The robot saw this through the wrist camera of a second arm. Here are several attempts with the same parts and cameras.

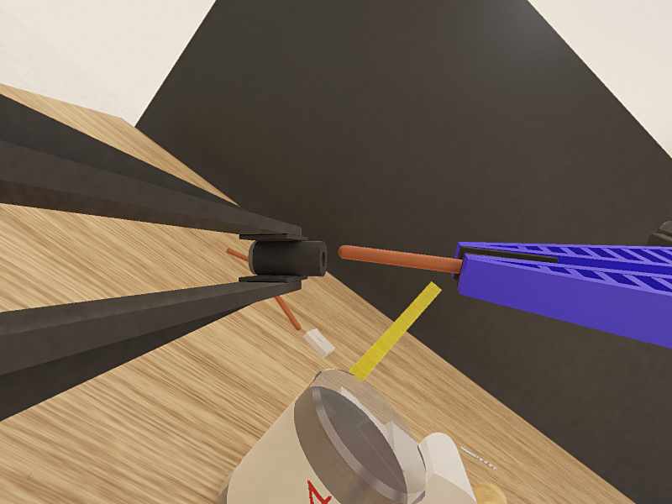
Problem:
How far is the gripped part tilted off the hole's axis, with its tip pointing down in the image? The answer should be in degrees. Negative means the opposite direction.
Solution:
-6
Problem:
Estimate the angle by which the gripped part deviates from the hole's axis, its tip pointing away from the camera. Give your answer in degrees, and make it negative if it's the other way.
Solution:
-3
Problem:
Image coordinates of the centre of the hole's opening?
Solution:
(323, 258)

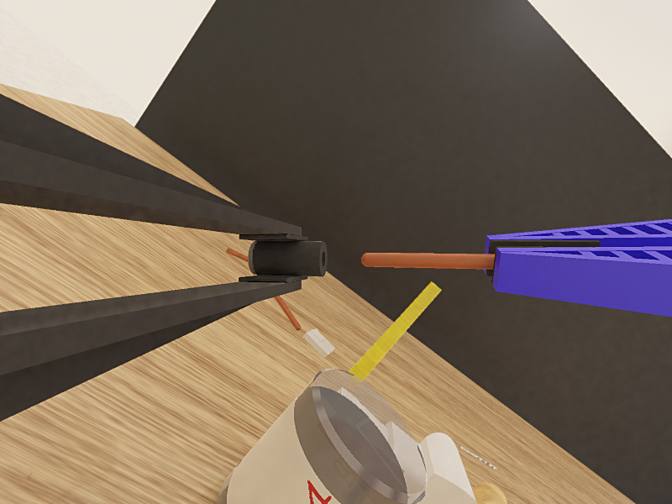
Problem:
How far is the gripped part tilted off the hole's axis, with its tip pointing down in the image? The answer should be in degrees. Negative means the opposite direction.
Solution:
0
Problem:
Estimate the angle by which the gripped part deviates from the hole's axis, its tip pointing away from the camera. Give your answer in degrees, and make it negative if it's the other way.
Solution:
0
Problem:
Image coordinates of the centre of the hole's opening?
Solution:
(323, 258)

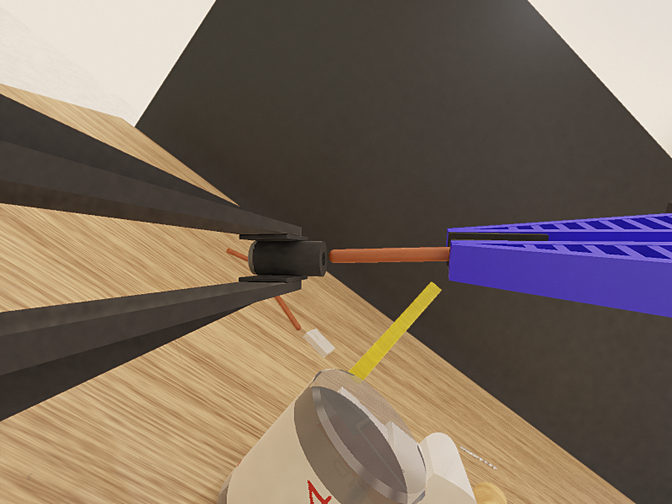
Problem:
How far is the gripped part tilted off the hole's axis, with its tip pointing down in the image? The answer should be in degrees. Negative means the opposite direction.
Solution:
+2
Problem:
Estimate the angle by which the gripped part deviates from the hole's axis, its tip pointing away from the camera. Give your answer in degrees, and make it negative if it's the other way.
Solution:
-5
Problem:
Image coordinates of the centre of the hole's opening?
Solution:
(323, 258)

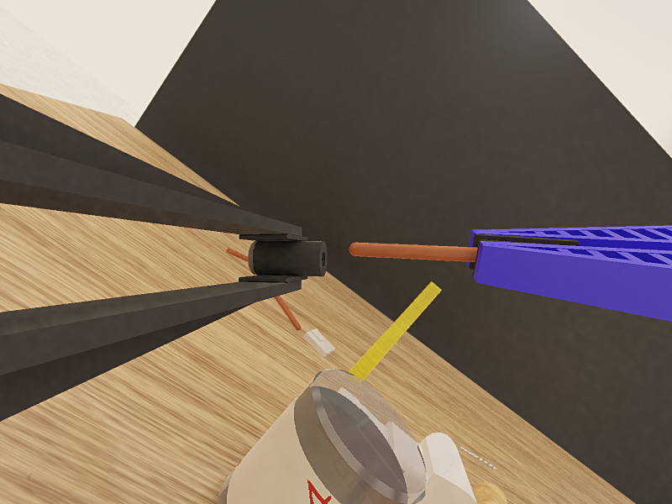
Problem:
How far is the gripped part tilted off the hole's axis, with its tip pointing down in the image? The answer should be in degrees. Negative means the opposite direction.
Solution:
-2
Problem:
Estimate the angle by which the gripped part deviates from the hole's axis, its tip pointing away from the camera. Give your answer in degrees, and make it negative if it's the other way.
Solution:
-1
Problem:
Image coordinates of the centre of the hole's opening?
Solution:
(323, 258)

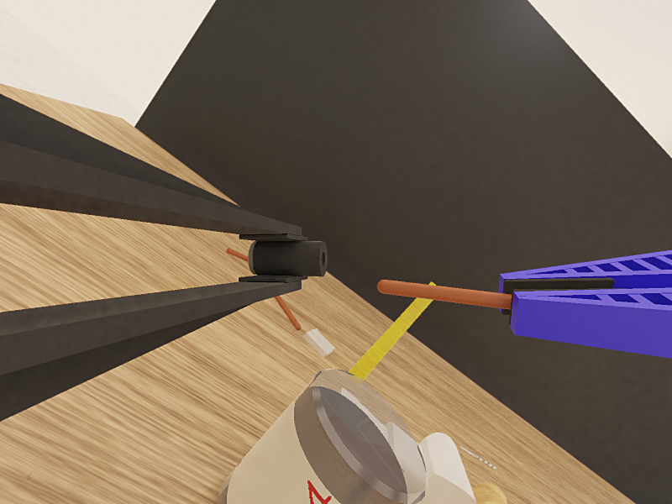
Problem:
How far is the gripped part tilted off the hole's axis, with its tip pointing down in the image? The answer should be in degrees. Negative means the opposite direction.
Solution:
-5
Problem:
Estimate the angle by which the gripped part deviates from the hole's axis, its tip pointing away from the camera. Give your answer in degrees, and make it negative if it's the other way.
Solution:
+1
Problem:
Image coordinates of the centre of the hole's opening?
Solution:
(323, 258)

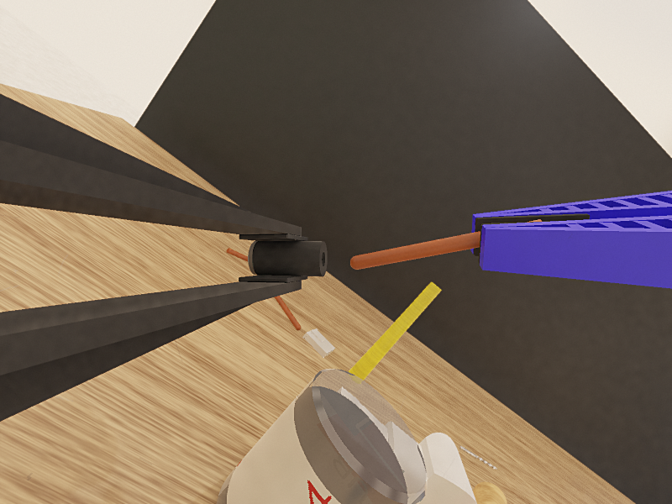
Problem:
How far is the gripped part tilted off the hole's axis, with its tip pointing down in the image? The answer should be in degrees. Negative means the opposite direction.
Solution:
+11
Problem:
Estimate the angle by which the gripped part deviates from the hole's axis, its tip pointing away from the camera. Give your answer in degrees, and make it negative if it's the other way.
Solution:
+9
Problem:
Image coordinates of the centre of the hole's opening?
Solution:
(323, 258)
